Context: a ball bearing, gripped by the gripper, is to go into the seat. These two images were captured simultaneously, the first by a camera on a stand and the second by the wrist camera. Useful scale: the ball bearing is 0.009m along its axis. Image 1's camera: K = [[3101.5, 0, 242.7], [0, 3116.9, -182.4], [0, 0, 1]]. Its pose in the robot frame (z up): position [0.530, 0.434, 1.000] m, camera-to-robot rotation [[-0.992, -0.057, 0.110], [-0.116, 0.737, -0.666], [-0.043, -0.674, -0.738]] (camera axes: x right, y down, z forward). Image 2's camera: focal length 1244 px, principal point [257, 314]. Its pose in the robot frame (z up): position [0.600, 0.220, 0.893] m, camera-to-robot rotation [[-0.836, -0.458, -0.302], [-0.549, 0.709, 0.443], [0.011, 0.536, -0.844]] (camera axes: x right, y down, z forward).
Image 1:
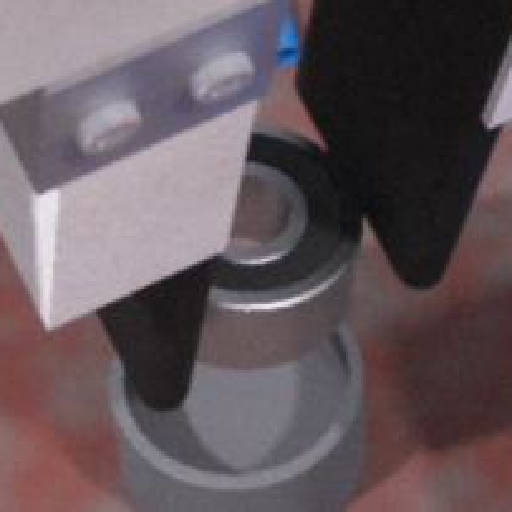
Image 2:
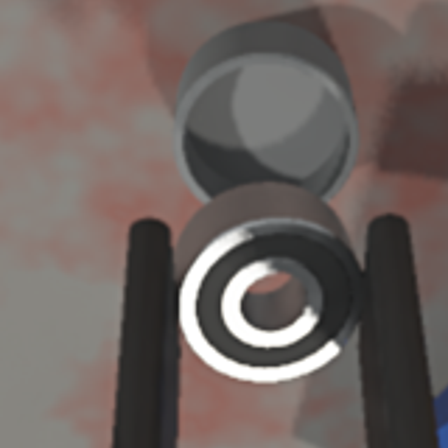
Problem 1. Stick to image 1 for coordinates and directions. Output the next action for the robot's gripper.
Tilt the ball bearing's back end 7° left and 3° closer to the camera, pivoting on its leading end. Shift the ball bearing 0.9 mm left and 4.4 mm farther from the camera. Then push it straight in.
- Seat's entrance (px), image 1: [236, 374]
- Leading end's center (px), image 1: [238, 273]
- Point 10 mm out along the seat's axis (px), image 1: [231, 316]
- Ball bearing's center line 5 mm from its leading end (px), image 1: [242, 238]
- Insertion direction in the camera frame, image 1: [0.04, 0.67, 0.74]
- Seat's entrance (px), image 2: [265, 143]
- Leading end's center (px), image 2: [262, 263]
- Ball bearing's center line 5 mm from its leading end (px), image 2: [268, 285]
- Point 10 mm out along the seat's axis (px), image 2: [267, 177]
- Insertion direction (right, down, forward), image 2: [-0.01, -0.54, 0.84]
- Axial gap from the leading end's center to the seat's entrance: 23.4 mm
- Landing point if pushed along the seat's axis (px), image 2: [259, 174]
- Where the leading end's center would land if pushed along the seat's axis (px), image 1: [249, 413]
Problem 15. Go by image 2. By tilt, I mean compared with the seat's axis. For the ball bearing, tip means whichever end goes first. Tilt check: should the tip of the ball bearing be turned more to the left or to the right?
right
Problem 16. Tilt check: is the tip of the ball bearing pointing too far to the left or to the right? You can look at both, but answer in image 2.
left
